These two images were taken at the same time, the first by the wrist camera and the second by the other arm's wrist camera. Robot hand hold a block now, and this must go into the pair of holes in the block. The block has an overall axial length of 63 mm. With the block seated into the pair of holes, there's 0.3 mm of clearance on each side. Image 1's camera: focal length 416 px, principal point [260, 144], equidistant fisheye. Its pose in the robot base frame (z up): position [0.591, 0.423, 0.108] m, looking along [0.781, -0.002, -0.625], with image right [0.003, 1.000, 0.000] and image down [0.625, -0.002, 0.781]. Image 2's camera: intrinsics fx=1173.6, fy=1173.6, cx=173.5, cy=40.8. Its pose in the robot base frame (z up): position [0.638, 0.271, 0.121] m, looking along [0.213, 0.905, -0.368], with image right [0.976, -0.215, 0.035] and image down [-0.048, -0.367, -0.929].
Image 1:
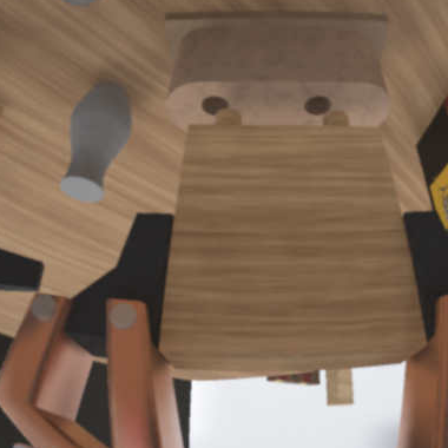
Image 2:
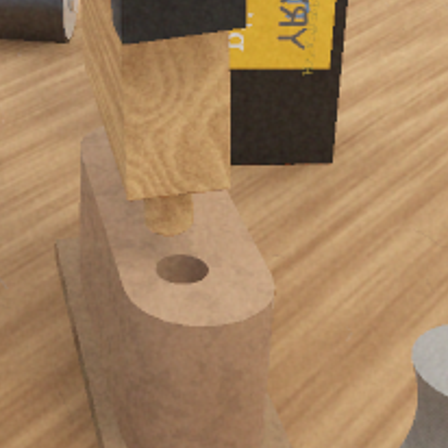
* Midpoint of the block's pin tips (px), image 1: [282, 117]
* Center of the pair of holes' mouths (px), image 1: [266, 105]
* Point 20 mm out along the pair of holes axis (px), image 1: [267, 165]
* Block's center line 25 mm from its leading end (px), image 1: [286, 194]
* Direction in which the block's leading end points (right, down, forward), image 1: [0.00, -0.74, 0.67]
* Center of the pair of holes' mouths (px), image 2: [161, 219]
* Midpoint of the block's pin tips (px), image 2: [151, 178]
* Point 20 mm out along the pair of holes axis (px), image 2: [165, 100]
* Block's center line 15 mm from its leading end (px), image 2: [148, 90]
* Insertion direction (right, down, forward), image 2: [-0.03, 0.93, 0.37]
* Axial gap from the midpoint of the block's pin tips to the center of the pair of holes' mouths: 4.9 mm
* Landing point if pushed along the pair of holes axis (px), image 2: [150, 206]
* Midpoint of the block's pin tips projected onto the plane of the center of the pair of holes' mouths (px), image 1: [281, 103]
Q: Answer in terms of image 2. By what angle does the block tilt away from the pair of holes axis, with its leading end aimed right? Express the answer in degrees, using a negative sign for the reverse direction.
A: 3.4
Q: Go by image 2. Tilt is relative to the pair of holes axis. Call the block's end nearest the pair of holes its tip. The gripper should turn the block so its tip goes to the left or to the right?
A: So the tip goes to the left.
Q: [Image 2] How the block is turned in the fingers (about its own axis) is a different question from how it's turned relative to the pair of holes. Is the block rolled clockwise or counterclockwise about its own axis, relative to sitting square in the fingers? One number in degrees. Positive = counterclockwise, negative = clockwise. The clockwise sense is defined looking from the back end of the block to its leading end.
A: -1.1
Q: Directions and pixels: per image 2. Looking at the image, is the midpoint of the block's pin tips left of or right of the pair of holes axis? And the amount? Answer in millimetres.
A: Left, 1.7 mm
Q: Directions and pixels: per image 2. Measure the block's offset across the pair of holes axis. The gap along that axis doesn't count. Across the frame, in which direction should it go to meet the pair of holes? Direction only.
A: right
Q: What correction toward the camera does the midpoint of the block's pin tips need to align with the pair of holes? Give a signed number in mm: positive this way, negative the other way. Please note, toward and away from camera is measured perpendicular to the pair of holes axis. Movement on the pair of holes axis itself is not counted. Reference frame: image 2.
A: 3.8
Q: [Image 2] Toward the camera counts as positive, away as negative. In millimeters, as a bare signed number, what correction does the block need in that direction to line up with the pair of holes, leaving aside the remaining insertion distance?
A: 3.8
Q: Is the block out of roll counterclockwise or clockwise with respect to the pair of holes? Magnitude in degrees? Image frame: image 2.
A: Clockwise, 1.2 deg
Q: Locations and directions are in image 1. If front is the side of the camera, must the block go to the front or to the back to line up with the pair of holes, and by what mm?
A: To the back, 0.7 mm.
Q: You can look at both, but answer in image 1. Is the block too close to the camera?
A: Yes.
